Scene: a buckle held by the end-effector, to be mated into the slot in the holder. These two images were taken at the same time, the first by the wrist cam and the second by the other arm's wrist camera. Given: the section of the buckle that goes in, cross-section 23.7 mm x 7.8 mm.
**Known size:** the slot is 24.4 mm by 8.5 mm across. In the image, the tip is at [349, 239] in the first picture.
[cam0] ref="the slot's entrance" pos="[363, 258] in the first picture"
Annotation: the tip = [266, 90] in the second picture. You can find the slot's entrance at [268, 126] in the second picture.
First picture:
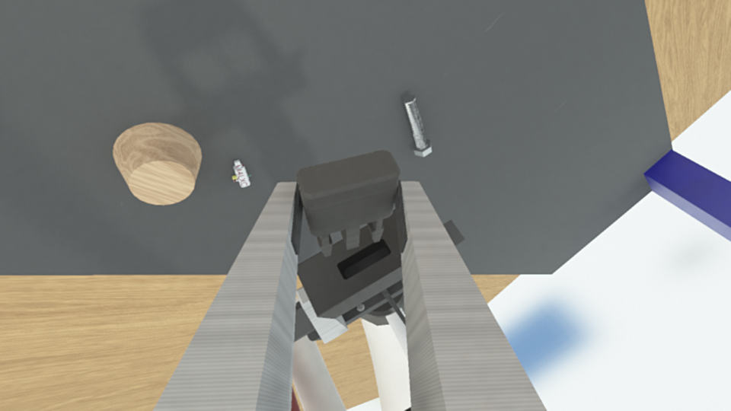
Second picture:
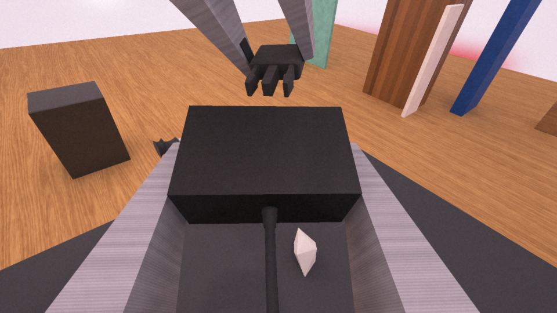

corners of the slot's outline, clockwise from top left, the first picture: [335, 264], [382, 237], [392, 253], [344, 281]
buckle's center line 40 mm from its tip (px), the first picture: [349, 171]
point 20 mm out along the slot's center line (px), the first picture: [357, 248]
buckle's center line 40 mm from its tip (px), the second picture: [282, 53]
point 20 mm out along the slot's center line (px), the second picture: [268, 93]
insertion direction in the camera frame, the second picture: [0.03, 0.83, -0.56]
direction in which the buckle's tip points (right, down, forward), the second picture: [-0.20, 0.73, -0.66]
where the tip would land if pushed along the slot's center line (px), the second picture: [266, 130]
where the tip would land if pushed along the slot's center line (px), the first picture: [358, 254]
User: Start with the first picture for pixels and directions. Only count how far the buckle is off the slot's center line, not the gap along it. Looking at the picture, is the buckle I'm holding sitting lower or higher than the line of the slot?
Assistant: higher
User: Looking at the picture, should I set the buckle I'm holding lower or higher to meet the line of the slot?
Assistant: lower
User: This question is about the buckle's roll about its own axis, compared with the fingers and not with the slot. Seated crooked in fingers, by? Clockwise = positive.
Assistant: -17°
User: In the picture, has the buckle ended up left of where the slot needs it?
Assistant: Yes
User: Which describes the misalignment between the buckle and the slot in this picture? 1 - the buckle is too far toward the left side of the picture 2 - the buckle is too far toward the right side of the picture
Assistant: 1
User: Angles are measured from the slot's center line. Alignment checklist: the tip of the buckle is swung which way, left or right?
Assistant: left
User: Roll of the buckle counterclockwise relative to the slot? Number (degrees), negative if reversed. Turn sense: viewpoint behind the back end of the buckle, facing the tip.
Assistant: -10
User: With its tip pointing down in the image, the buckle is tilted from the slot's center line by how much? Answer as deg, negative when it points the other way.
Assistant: 13
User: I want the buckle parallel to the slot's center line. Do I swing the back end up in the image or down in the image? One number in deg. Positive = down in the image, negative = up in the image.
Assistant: 13
